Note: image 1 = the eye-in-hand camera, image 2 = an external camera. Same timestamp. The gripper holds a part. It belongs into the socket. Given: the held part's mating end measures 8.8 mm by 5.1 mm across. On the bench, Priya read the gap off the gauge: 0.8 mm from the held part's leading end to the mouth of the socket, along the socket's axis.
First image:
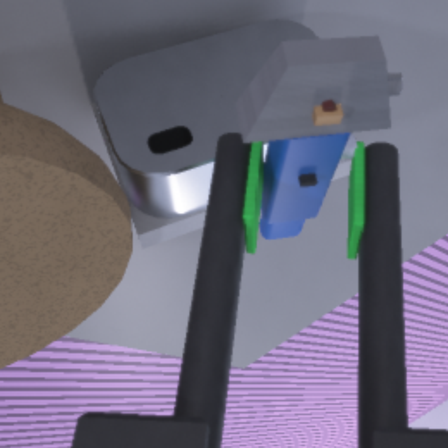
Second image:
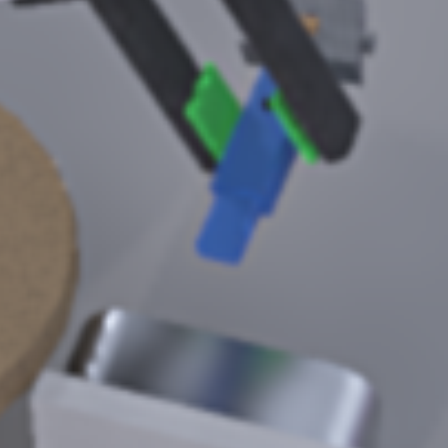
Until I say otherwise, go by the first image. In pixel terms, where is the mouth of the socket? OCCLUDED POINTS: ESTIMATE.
[170, 139]

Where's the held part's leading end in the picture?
[280, 227]

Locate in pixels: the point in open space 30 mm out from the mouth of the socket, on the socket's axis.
[149, 45]

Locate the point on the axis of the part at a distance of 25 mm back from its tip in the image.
[297, 170]

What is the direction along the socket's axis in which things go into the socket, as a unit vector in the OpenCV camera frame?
[-0.06, 0.58, 0.81]

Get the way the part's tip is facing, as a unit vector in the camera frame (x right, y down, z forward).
[-0.19, 0.48, 0.85]

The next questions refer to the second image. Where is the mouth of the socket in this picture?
[145, 341]

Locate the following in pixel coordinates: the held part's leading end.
[216, 255]

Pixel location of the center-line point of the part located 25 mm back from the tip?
[265, 142]

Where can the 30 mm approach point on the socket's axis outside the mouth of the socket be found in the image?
[192, 221]

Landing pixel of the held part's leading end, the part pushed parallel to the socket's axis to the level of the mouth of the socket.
[215, 258]

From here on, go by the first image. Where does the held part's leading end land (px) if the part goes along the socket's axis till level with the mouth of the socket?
[280, 229]

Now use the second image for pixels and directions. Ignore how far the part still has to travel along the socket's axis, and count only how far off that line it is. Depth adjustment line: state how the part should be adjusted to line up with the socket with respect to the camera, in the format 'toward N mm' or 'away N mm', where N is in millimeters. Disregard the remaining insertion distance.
away 35 mm

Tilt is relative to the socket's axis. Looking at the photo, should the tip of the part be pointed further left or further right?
It should be pointed further right.

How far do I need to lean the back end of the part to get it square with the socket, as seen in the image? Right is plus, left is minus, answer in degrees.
-2.3°

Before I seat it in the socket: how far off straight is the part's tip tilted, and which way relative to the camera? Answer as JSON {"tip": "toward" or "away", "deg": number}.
{"tip": "away", "deg": 9.2}

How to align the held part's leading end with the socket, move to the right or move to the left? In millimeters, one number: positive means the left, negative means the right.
+7

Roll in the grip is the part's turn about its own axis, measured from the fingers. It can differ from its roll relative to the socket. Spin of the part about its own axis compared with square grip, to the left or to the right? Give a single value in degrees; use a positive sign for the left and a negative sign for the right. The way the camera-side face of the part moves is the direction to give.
-15.6

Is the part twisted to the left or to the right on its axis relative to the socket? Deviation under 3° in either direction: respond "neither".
left

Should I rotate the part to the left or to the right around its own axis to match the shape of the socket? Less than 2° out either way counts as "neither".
right

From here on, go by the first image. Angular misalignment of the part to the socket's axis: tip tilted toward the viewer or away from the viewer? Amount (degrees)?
away, 7.2°
